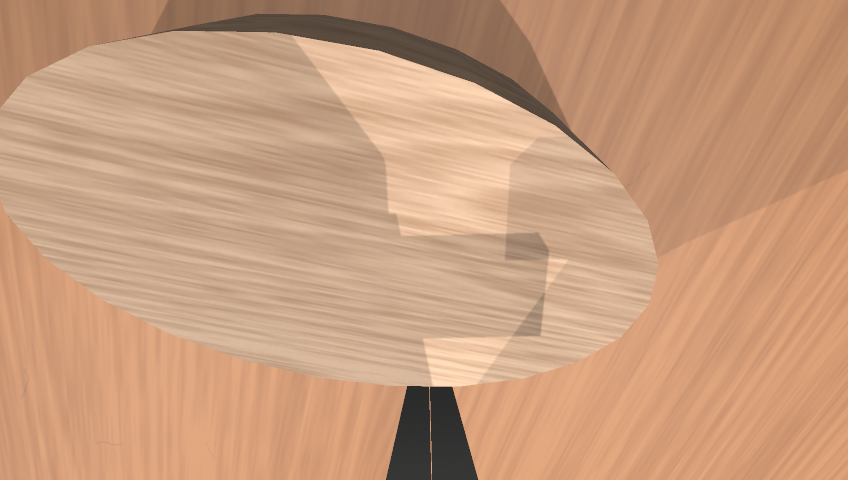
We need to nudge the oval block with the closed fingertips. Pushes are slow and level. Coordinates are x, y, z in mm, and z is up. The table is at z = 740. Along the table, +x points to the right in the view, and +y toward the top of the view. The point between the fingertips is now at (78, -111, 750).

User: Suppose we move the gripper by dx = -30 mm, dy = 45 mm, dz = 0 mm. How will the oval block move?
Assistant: It slides, and turns clockwise by about 15° (seen from above).

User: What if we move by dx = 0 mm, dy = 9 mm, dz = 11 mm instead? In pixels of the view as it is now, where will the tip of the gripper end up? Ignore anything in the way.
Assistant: (430, 391)

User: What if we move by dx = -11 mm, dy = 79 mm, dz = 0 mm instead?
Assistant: (379, 106)

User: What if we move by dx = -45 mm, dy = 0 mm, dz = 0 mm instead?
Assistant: (268, 390)
